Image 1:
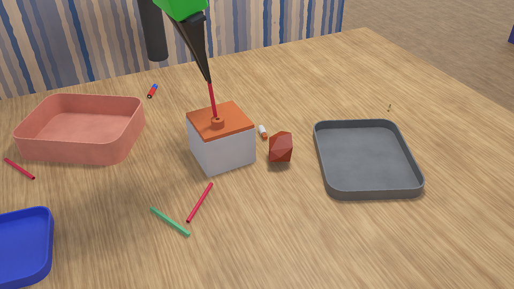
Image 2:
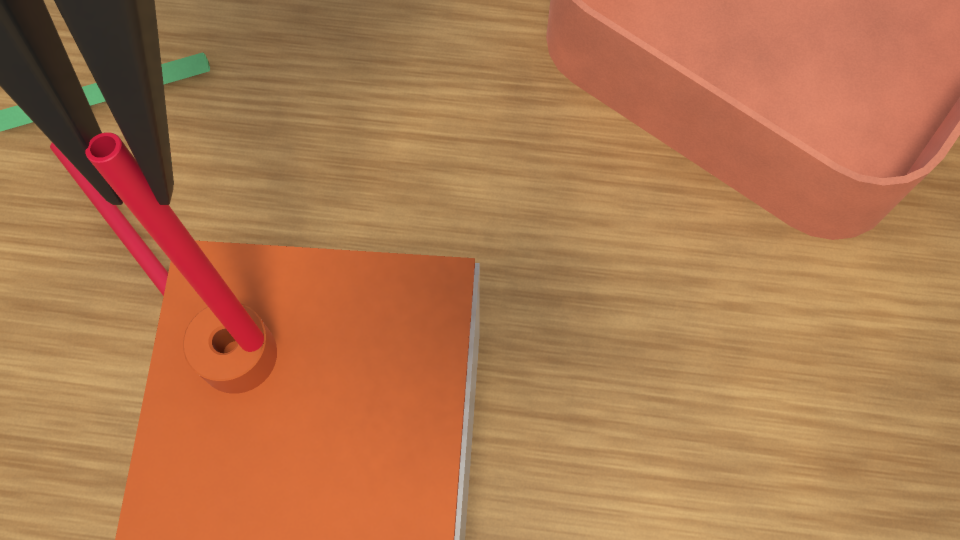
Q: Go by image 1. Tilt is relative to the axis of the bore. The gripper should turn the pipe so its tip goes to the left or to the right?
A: So the tip goes to the left.
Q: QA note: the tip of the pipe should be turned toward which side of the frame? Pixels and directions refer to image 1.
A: Left
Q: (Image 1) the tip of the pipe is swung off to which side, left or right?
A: right
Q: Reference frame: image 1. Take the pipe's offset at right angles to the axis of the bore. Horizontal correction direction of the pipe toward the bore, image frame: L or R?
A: R
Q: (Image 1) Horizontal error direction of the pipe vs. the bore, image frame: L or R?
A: L
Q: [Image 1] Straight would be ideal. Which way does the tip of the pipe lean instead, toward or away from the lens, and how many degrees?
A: Away from the lens, 7°
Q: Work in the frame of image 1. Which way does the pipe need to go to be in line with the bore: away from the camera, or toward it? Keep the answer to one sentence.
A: It needs to go toward the camera.
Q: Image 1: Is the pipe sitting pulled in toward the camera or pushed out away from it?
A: Pushed out away from the camera, 6.5 mm.
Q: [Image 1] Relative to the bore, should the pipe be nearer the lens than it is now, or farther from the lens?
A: Nearer
